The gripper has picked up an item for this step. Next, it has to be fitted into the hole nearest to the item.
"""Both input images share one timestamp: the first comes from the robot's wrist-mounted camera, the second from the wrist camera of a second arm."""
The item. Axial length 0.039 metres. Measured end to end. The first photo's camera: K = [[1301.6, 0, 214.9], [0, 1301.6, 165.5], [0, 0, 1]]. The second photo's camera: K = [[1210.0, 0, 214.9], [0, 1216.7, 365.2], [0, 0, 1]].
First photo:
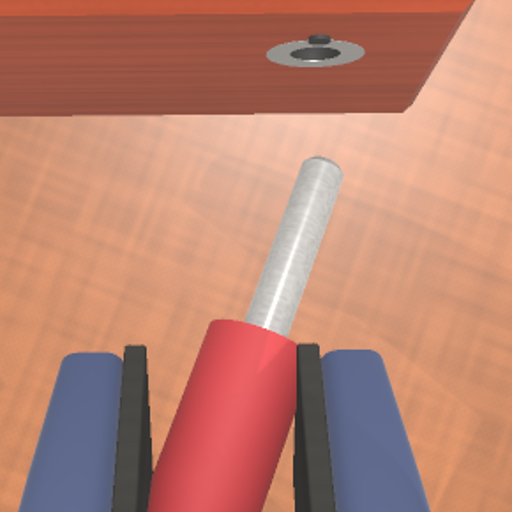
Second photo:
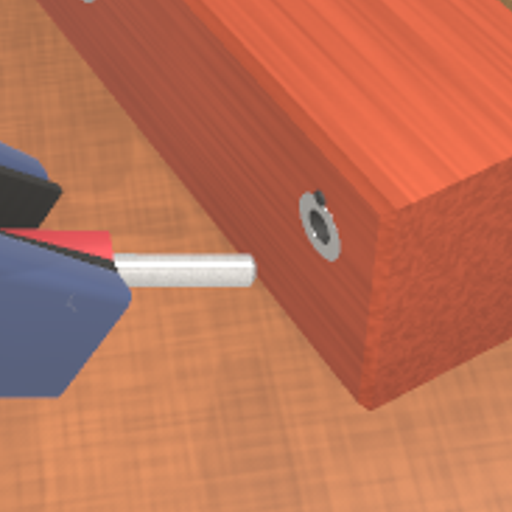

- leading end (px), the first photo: [325, 164]
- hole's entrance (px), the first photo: [315, 53]
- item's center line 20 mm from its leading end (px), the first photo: [253, 364]
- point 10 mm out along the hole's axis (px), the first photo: [317, 160]
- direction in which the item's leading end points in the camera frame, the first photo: [0.34, -0.86, 0.38]
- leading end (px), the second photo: [253, 270]
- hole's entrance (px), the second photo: [319, 227]
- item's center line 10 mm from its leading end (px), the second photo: [173, 270]
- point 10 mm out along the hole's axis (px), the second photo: [250, 258]
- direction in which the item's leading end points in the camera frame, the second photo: [0.97, -0.02, 0.24]
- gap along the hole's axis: 10.1 mm
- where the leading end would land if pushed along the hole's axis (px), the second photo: [322, 238]
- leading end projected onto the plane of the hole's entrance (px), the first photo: [322, 57]
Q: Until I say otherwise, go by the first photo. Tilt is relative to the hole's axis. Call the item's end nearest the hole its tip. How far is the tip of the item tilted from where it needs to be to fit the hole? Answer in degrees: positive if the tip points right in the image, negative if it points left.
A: +19°
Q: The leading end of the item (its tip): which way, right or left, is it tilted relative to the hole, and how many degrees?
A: Right, 19°
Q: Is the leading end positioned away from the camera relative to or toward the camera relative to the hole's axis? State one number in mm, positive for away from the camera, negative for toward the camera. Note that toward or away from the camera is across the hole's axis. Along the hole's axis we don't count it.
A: 1.4
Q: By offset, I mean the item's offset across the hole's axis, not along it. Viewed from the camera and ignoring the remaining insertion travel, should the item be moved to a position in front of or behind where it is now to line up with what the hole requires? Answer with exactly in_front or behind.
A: in_front
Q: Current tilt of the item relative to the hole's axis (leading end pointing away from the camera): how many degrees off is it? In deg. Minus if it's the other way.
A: 15
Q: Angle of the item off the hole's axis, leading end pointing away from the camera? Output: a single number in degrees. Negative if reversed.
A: 15
